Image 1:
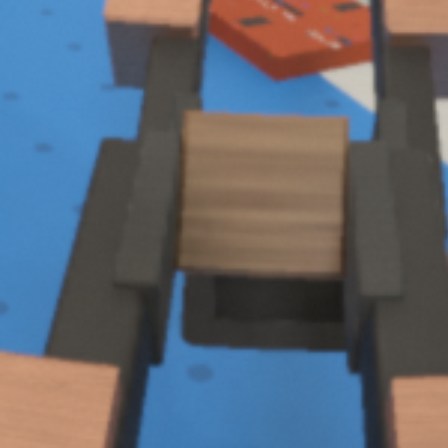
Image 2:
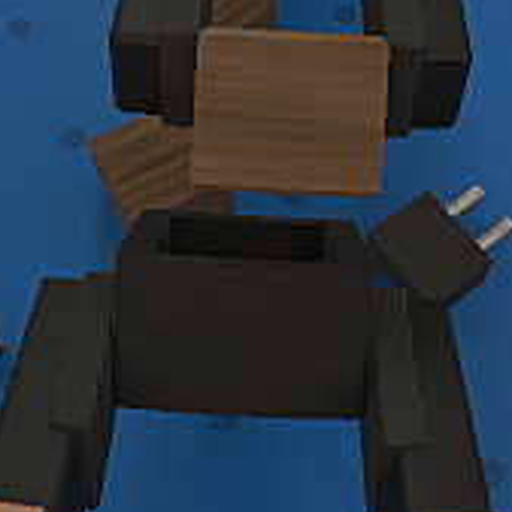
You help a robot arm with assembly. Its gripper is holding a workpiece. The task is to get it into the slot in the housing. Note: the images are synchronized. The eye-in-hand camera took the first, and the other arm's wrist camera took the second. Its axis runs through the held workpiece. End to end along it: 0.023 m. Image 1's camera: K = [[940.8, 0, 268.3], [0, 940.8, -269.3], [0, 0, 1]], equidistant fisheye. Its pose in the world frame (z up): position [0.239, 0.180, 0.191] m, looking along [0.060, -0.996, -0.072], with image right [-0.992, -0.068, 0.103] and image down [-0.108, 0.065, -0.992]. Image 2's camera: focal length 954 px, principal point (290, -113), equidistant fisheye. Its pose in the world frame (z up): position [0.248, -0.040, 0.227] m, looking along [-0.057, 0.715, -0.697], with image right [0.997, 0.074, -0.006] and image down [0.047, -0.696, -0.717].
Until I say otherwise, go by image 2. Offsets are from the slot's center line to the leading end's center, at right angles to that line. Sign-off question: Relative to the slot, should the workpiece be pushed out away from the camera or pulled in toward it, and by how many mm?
Out away from the camera, 9 mm
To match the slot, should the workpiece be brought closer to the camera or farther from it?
Farther
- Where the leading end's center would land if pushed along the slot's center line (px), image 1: (262, 210)
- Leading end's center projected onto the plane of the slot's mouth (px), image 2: (279, 252)
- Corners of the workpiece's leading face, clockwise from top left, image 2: (206, 163), (355, 171), (372, 197), (197, 189)
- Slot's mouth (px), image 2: (247, 238)
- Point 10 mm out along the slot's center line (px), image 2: (250, 180)
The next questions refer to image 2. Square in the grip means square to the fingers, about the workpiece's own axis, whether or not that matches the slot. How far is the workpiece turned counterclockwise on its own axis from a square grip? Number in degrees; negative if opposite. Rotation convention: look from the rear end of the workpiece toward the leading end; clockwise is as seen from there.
0
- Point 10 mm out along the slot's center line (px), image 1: (288, 252)
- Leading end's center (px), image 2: (283, 180)
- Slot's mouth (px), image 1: (287, 254)
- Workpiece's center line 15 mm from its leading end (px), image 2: (288, 84)
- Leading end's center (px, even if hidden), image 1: (262, 205)
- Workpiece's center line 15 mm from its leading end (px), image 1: (263, 198)
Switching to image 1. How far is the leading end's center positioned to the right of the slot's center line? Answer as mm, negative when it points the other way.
-5
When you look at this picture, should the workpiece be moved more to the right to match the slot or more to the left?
right
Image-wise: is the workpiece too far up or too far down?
Too far up
